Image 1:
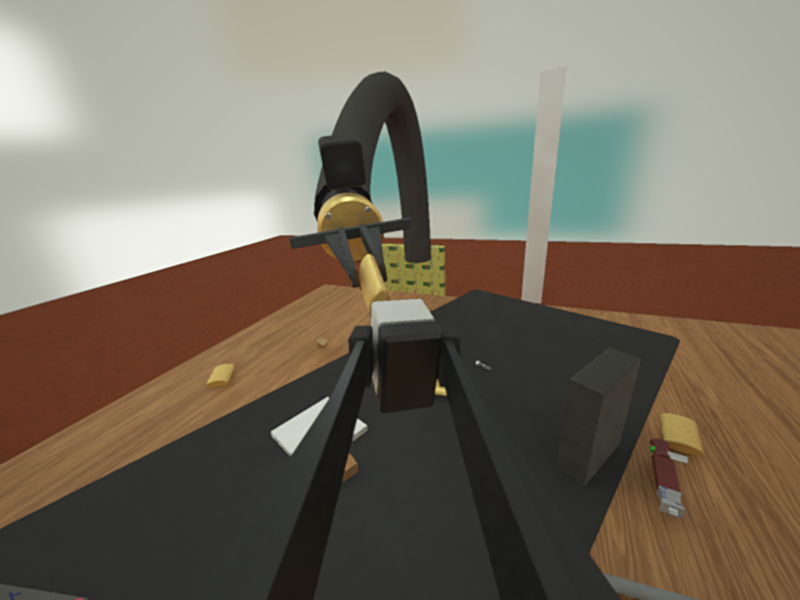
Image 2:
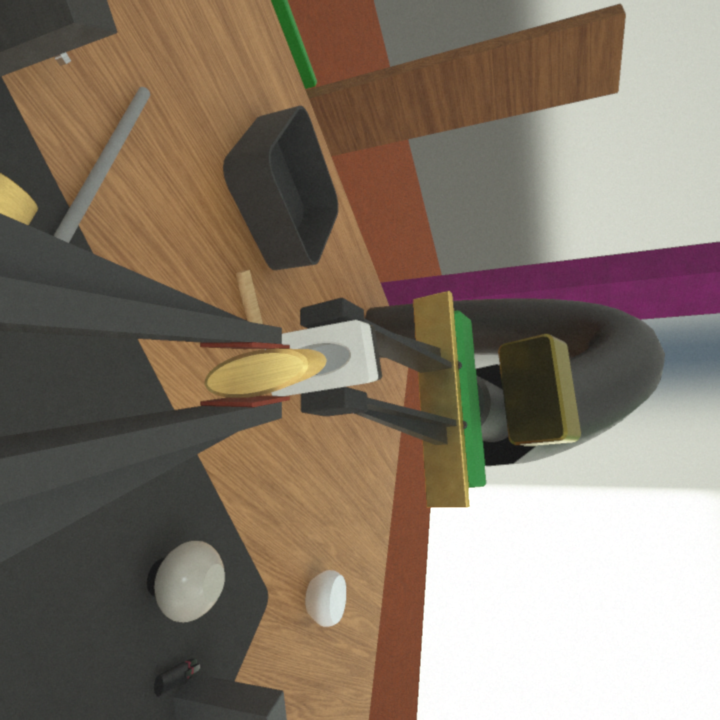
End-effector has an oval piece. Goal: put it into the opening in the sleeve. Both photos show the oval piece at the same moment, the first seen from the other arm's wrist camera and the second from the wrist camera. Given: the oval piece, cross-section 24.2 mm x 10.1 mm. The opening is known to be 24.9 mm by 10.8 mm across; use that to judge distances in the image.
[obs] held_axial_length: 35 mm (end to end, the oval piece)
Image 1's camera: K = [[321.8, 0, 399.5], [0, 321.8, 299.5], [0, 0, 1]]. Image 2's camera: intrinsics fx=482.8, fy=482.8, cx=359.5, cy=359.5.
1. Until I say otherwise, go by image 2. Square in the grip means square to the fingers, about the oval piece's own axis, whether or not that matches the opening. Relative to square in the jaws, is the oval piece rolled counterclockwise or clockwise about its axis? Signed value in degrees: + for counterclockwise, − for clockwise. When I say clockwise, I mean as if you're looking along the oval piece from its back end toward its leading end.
12.3

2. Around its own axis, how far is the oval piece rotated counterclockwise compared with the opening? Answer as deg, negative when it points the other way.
2.9

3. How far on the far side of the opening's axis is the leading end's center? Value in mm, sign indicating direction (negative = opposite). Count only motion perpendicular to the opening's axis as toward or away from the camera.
0

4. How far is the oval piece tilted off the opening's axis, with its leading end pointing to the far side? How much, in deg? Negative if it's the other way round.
10.1

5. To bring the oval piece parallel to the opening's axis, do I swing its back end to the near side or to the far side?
Far side

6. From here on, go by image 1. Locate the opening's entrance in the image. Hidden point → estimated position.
(395, 336)

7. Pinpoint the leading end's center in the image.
(379, 308)

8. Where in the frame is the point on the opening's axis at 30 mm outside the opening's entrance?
(383, 304)

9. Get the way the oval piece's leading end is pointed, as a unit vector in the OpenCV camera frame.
[0.26, 0.60, -0.76]

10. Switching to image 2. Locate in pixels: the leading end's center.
(286, 367)

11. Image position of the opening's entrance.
(315, 359)

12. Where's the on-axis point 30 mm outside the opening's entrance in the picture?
(282, 359)

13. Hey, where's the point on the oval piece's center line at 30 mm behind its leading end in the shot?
(260, 372)

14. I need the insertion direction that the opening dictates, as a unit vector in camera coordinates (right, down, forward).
[0.23, 0.00, 0.97]

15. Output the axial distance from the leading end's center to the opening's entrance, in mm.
27 mm

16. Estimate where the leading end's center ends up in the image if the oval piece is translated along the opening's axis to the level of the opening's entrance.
(315, 366)

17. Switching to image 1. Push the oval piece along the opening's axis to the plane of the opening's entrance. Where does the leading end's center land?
(390, 337)

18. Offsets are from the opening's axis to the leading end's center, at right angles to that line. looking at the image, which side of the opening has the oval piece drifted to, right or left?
left

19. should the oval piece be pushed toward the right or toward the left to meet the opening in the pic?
toward the right
